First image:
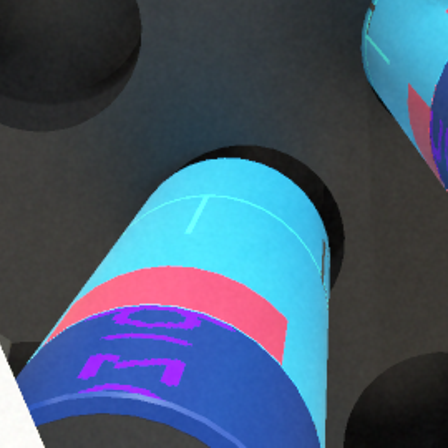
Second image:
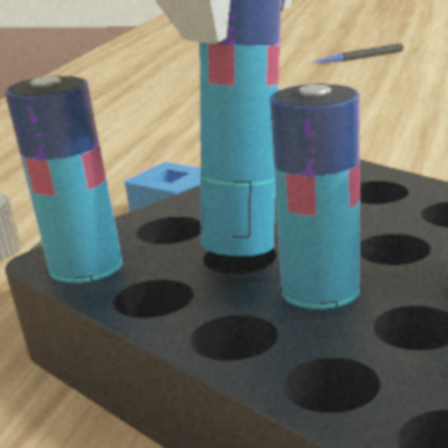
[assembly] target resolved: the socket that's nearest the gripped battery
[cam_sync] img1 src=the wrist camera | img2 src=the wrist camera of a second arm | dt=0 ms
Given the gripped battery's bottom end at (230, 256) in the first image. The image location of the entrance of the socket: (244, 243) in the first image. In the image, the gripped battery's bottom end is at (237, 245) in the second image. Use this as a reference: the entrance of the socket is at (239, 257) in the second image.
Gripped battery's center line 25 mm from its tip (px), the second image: (238, 157)
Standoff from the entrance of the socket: 3.0 mm
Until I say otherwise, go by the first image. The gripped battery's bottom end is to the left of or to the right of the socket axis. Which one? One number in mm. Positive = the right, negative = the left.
-1.7
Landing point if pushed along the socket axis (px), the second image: (238, 254)
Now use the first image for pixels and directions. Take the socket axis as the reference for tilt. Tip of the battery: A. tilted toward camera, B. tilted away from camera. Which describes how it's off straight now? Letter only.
B
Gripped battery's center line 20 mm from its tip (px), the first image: (211, 311)
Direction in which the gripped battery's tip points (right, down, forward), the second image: [-0.05, 0.89, 0.46]
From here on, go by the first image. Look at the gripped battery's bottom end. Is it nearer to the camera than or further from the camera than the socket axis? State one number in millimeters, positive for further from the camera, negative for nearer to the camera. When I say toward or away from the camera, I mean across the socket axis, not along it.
+0.2
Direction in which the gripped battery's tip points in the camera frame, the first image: [0.12, -0.01, 0.99]
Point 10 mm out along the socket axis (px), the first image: (249, 276)
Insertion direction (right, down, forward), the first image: [0.00, -0.11, 0.99]
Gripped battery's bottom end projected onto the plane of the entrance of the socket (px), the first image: (229, 247)
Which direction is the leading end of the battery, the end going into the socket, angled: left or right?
right
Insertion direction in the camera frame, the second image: [0.04, 0.82, 0.57]
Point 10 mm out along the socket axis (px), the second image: (236, 224)
